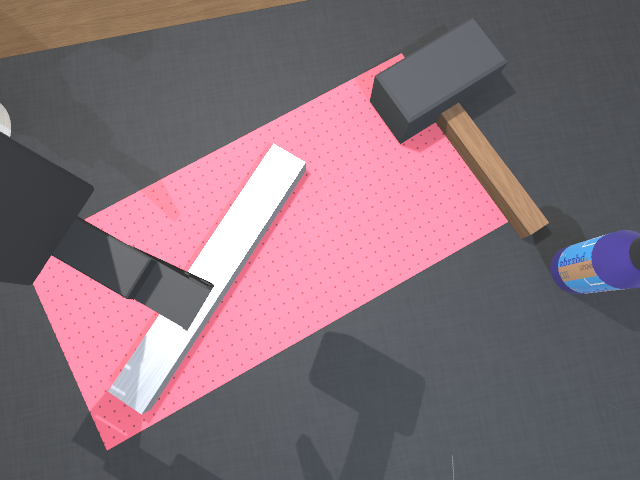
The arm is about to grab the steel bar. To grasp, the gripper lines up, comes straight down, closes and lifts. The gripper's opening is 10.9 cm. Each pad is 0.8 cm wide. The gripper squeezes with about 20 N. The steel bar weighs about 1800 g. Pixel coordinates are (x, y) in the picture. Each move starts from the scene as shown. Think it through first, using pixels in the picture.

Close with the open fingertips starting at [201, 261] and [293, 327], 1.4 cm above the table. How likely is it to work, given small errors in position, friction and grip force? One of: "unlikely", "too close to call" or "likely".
Way in: a finger hits the steel bar at [195, 263].
Answer: unlikely

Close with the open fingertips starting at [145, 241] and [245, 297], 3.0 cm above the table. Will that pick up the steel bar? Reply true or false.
Way in: clear.
Between the pads: nothing. They close 0.8 cm short of it.
Answer: false
